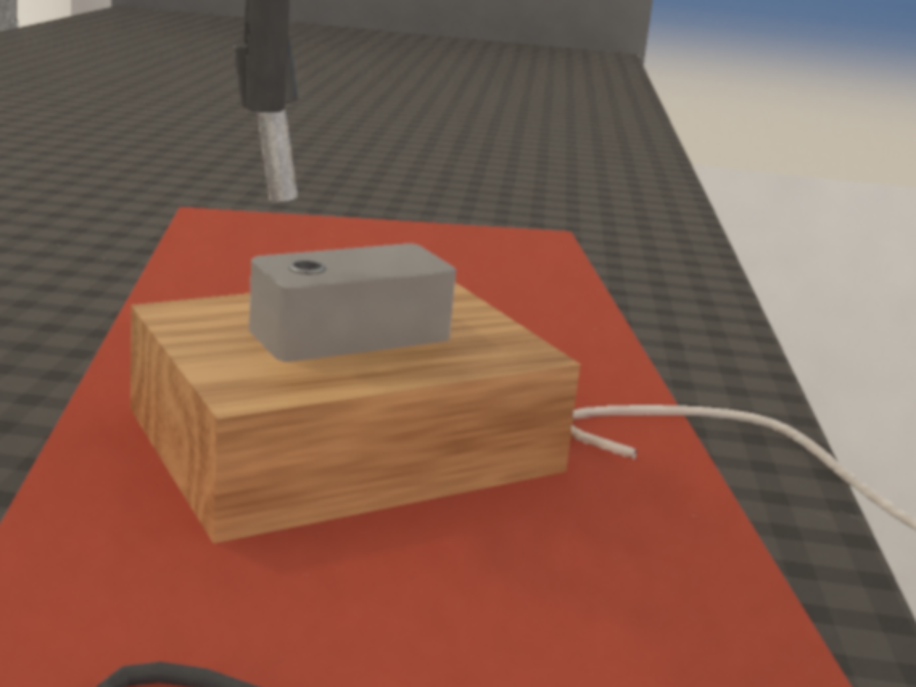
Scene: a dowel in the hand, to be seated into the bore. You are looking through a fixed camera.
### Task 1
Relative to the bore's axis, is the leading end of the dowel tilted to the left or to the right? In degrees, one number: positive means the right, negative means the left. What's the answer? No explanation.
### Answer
11

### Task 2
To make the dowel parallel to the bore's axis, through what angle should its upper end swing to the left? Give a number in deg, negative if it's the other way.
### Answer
-11

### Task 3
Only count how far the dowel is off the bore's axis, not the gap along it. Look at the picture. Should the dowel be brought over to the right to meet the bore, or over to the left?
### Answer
right

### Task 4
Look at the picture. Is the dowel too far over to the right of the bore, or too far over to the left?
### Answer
left

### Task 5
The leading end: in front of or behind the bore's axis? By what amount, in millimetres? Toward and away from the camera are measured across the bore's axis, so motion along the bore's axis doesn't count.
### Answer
11.3 mm in front

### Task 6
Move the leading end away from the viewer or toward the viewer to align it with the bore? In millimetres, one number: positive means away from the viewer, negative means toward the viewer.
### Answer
11.3
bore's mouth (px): (307, 265)
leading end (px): (283, 198)
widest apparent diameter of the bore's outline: 28 px
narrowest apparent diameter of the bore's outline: 9 px
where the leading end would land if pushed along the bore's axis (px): (279, 273)
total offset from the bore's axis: 15.0 mm
